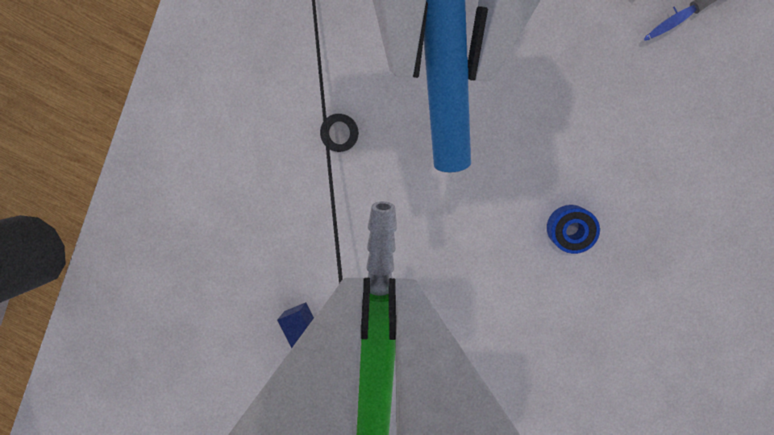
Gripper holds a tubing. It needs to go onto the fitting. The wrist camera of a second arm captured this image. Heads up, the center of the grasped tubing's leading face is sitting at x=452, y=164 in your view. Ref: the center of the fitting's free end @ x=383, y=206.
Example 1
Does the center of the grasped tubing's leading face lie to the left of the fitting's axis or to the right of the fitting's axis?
right
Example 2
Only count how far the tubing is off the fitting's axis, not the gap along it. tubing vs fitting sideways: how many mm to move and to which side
19 mm, left
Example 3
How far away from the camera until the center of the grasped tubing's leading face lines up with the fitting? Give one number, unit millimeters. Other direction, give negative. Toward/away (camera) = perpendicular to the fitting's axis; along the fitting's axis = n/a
-29
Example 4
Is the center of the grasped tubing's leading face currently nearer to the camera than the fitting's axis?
no
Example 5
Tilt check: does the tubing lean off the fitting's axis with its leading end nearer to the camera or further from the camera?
further
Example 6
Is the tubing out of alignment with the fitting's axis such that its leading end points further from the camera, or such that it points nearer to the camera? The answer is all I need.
further
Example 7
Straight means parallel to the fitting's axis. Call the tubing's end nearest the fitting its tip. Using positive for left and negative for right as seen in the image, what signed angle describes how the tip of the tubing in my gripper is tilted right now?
-10°
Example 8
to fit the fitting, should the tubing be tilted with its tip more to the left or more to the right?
left
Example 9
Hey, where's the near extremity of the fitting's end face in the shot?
x=382, y=212
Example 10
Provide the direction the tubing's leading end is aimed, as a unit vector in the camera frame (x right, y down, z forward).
[0.13, 0.86, 0.50]
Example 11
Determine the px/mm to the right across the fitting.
3.8
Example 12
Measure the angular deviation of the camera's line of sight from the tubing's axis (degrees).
66
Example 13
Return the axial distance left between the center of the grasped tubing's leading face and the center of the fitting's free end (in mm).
2
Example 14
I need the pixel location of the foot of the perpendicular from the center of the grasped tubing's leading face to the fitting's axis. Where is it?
x=383, y=199
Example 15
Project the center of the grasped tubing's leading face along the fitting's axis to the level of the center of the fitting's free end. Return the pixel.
x=451, y=170
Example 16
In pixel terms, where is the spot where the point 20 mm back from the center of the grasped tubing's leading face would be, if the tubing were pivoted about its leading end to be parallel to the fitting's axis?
x=460, y=101
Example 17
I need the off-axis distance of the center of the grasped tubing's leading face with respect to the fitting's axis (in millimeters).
35
